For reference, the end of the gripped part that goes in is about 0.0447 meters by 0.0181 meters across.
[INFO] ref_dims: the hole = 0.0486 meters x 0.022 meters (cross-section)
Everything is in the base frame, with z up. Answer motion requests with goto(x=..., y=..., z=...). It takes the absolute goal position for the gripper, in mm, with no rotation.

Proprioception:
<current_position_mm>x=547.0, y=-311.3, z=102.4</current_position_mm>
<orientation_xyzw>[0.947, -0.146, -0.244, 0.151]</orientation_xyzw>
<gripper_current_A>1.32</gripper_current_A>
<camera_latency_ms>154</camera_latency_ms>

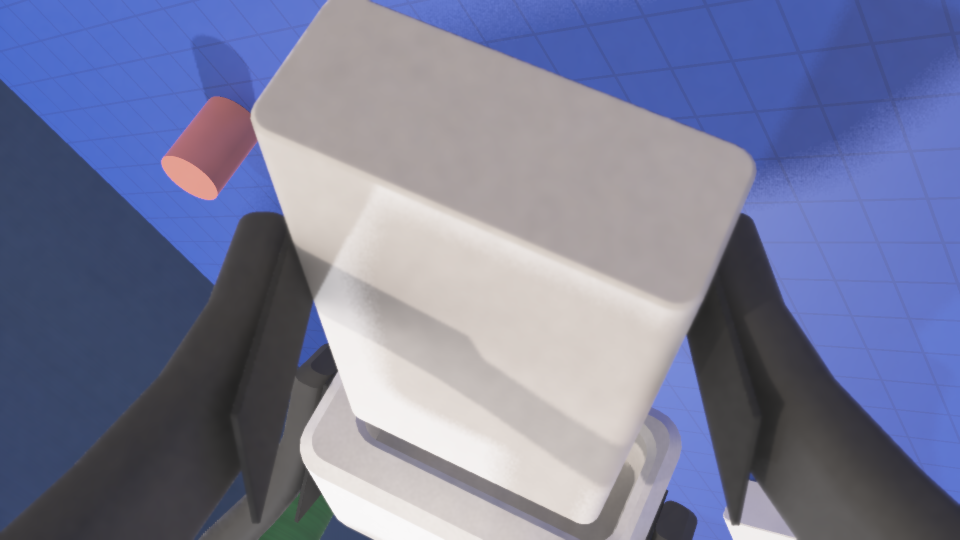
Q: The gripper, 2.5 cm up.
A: goto(x=547.0, y=-311.3, z=127.4)
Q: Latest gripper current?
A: 1.32 A
